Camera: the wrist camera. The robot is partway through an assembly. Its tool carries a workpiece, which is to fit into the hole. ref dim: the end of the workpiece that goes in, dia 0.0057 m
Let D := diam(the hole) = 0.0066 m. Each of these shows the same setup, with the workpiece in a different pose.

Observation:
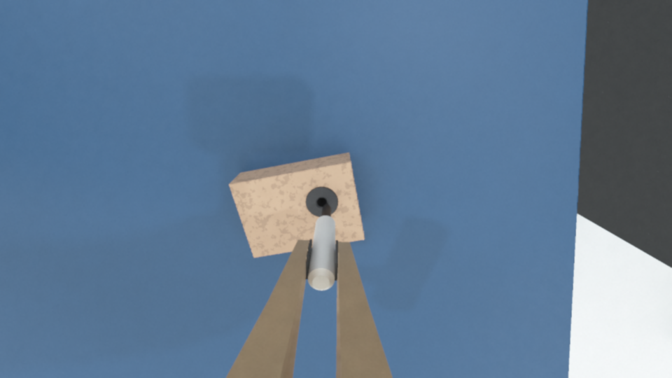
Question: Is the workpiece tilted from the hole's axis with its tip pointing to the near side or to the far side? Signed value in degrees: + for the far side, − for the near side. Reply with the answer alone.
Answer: 0

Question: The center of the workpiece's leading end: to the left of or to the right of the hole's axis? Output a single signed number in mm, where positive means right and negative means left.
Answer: 3.4

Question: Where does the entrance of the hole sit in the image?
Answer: (321, 202)

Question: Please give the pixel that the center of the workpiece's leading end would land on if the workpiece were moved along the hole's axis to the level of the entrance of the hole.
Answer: (327, 202)

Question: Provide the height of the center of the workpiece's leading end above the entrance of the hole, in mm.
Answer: 1.2

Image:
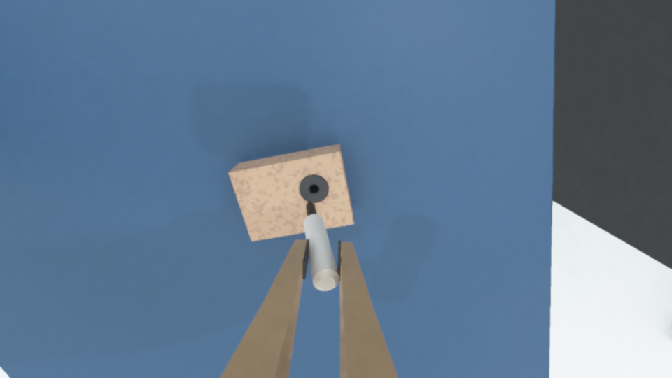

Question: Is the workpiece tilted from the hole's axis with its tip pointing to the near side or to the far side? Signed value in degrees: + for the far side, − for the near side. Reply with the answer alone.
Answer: 0

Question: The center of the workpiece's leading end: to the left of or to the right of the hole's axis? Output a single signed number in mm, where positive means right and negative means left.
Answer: -1.6

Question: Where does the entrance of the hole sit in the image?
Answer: (313, 189)

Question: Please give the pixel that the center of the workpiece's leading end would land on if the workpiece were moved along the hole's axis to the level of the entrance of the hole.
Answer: (311, 189)

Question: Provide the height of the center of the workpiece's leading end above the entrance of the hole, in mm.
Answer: 20.7

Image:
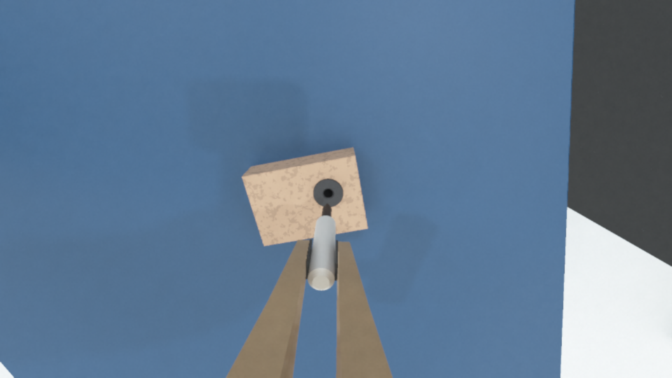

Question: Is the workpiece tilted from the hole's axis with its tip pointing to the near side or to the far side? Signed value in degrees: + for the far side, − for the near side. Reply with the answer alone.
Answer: 0

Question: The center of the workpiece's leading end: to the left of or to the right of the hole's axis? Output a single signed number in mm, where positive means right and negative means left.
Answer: 0.1

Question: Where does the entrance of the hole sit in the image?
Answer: (328, 193)

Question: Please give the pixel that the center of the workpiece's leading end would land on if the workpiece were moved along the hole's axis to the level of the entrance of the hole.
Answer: (328, 194)

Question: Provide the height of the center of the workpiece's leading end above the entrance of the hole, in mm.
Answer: 16.5

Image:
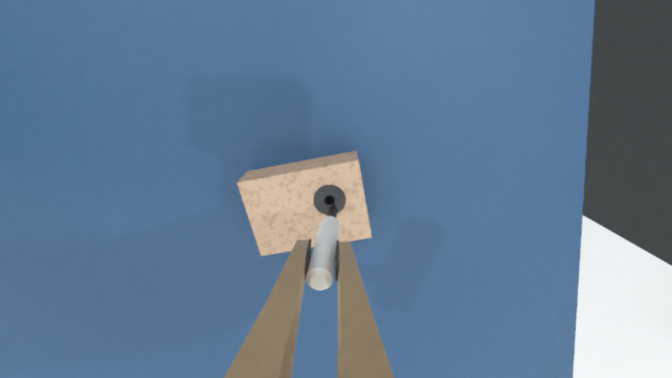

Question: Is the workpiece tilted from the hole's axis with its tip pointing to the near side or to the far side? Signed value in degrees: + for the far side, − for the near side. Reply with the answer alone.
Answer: 0

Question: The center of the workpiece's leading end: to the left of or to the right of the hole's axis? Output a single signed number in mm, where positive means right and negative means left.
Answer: 3.0

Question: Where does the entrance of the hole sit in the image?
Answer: (329, 200)

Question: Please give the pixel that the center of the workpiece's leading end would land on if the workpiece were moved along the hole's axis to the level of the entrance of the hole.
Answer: (334, 203)

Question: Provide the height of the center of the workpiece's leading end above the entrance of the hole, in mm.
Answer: 2.4

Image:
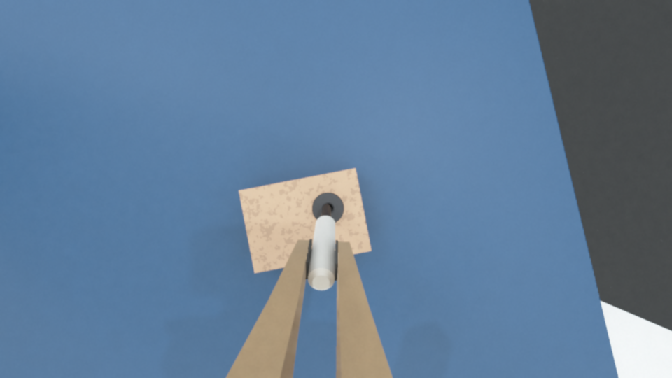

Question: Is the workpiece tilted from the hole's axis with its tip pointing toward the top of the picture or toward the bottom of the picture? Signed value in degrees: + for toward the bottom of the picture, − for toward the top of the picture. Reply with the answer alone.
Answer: -21

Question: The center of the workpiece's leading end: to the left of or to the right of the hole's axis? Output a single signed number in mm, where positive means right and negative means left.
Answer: -0.4

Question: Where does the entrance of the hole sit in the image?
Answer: (328, 208)

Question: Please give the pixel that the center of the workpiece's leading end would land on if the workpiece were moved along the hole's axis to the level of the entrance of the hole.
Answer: (327, 203)

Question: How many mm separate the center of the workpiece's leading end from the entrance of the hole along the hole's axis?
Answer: Can't tell exactly when looking along the axis: roughly 0 to 19 mm. A side view would help.
